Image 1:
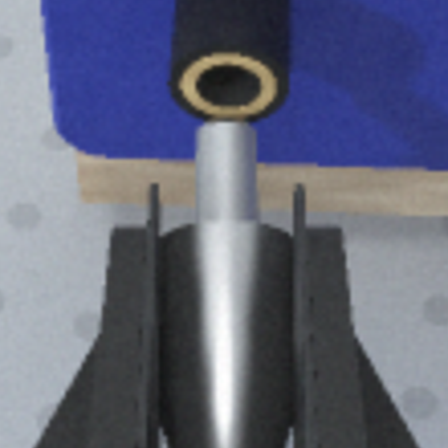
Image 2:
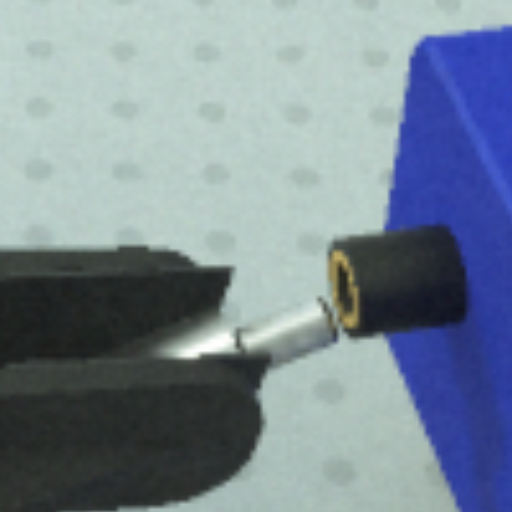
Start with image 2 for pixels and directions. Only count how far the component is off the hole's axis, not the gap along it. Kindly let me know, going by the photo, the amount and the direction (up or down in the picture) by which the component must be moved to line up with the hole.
Up, 3 mm
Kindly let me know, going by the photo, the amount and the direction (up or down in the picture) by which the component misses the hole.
Down, 3 mm
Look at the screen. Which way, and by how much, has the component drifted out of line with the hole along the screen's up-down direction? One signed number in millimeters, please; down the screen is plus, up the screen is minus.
+3 mm
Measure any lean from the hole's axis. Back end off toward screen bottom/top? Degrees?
Toward screen bottom, 14°
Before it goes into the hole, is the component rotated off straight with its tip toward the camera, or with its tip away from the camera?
It's rotated with its tip toward the camera.
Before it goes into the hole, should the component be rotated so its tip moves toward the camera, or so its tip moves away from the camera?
It should be rotated so its tip moves away from the camera.
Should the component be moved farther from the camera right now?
No
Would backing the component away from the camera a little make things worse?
Yes
